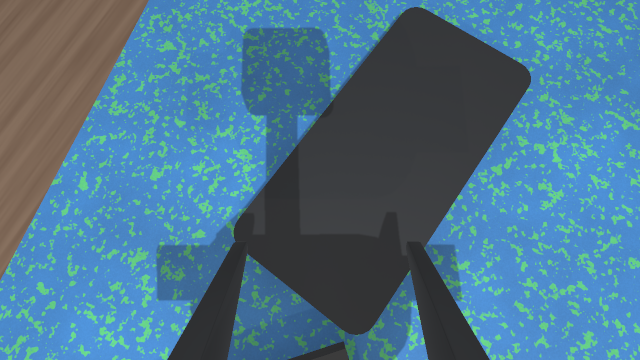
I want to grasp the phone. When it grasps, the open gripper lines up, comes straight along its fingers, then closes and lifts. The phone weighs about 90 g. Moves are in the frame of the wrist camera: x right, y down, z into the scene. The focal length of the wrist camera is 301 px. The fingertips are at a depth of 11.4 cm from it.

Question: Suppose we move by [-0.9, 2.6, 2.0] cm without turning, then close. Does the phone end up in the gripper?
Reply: No.

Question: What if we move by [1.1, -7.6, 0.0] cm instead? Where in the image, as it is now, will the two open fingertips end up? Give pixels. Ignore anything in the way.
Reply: [276, 43] and [435, 40]
